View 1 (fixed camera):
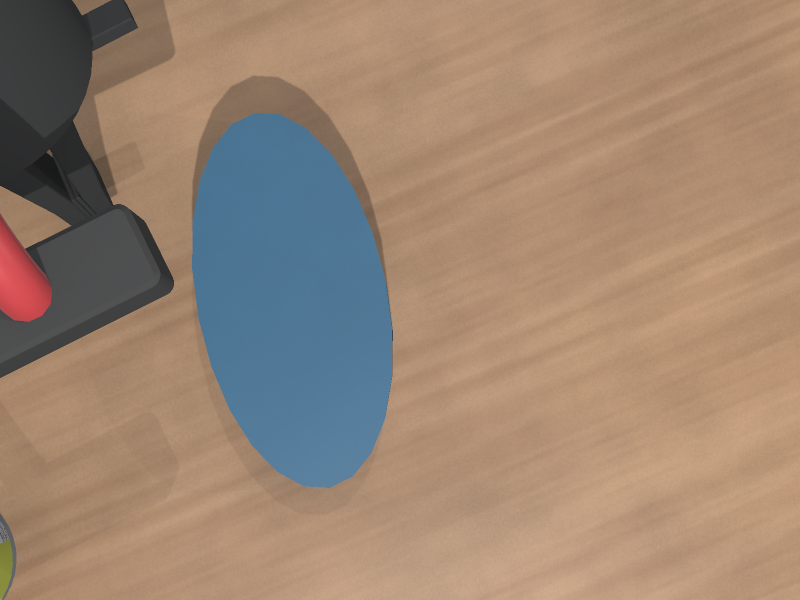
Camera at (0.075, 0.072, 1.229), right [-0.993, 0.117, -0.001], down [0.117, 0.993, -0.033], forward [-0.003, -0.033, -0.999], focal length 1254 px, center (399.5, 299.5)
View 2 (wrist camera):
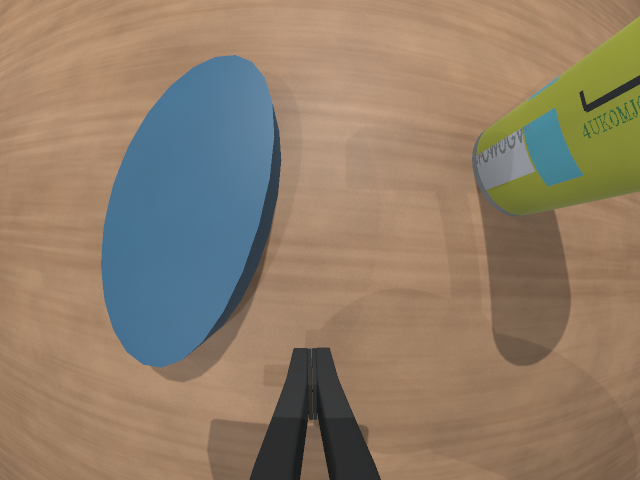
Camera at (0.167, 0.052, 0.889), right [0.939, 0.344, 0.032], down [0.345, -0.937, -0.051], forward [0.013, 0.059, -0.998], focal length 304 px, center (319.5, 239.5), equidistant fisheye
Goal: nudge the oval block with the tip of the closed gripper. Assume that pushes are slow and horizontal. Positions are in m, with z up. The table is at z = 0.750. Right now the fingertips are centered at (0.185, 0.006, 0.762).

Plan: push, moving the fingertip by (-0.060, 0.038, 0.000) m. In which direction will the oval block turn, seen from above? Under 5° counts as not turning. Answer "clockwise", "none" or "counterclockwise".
none

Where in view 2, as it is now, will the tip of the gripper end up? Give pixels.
(210, 236)

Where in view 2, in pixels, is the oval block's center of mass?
(191, 208)
